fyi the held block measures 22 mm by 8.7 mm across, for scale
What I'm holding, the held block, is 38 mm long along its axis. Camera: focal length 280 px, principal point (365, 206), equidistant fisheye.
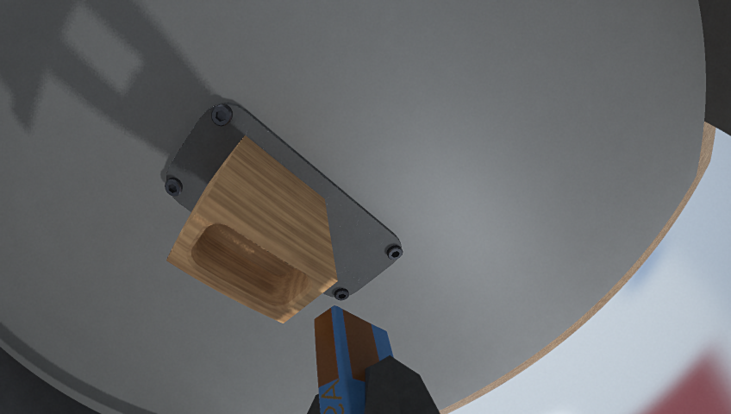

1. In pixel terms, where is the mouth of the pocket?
(249, 273)
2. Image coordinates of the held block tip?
(352, 324)
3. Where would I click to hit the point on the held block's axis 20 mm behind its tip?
(363, 388)
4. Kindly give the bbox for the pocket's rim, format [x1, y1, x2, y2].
[184, 219, 315, 312]
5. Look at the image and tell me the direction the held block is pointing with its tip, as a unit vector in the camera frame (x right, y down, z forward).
[-0.16, -0.51, 0.84]
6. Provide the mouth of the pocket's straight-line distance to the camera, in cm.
6.7 cm
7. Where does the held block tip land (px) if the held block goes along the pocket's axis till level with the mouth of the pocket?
(351, 320)
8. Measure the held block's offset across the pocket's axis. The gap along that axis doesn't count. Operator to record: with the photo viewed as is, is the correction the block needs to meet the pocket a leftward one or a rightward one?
Leftward
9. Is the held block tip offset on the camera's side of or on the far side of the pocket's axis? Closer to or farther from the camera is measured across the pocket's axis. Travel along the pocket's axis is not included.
far side
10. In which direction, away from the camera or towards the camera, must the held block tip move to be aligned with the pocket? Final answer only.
towards
